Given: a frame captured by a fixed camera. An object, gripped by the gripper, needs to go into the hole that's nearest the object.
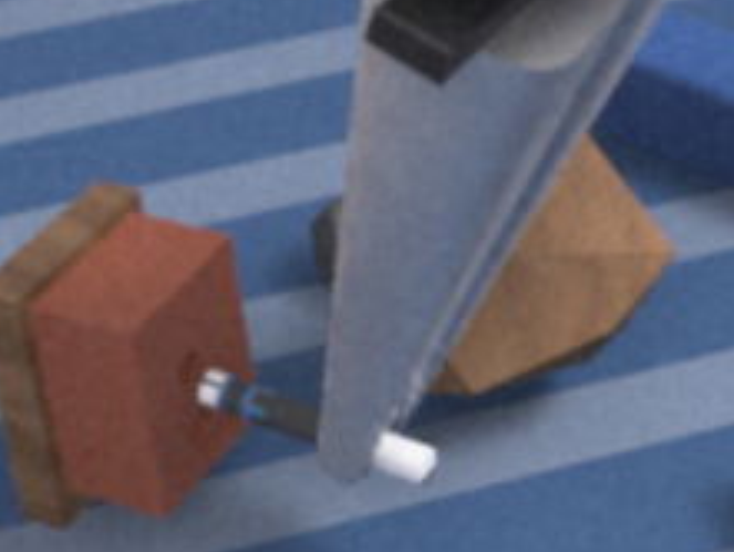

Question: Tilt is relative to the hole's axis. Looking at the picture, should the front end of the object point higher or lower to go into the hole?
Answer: lower

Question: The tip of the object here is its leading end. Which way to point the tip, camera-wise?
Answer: Away from the camera.

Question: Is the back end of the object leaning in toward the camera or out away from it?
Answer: away

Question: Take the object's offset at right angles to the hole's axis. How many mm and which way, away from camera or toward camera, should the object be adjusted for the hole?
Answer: 2.5 mm toward the camera.

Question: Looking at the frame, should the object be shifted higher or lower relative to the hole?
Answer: Higher

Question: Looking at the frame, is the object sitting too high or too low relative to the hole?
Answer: Too low

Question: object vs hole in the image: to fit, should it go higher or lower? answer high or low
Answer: high
